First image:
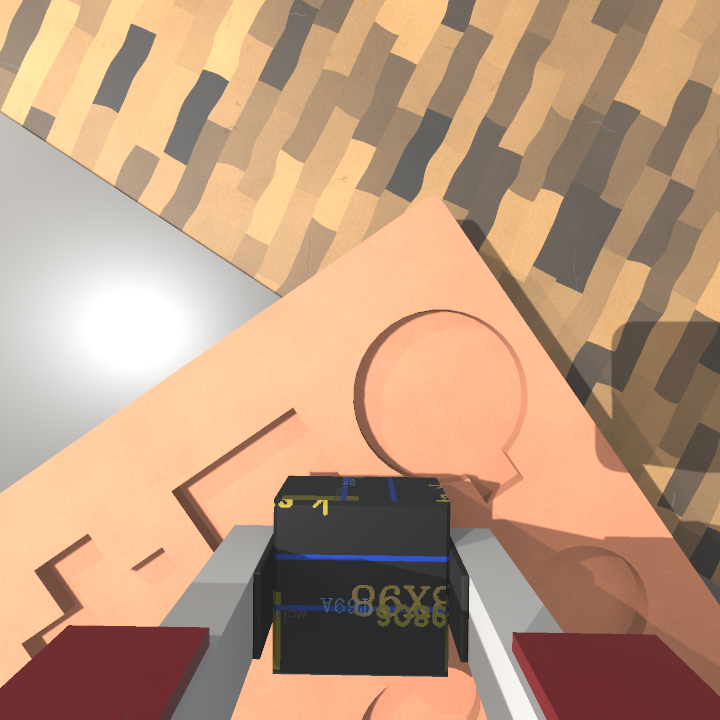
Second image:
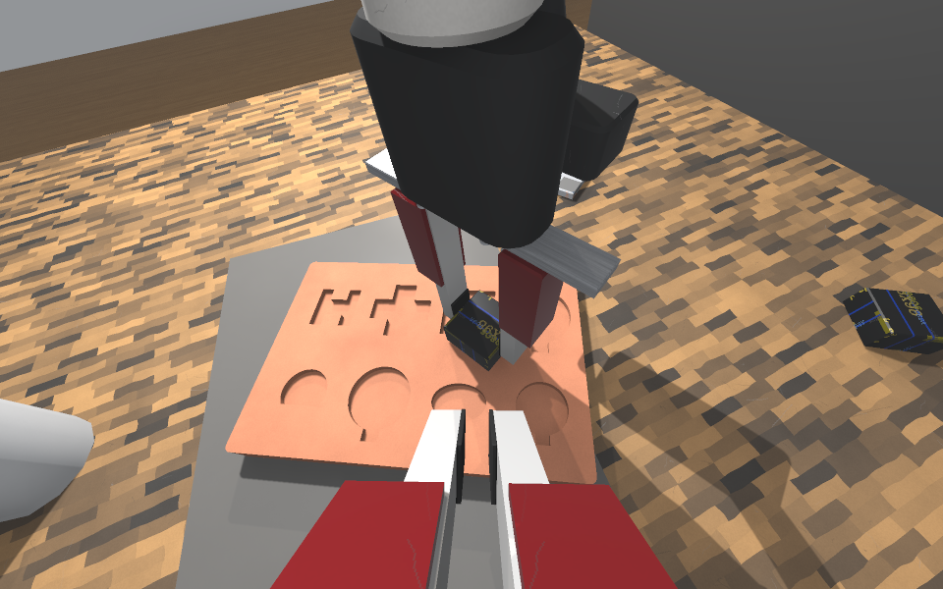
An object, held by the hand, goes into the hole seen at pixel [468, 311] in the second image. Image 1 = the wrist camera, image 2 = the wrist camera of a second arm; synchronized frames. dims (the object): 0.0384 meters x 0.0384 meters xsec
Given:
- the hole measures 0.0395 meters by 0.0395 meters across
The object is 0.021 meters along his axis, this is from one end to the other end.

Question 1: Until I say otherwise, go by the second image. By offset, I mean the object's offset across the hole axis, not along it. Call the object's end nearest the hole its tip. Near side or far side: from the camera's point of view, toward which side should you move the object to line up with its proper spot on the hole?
Far side
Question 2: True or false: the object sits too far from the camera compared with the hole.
False
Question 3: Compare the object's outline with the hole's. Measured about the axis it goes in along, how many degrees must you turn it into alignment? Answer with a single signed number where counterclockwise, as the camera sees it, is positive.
+35 degrees
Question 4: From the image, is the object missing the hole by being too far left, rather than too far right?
No
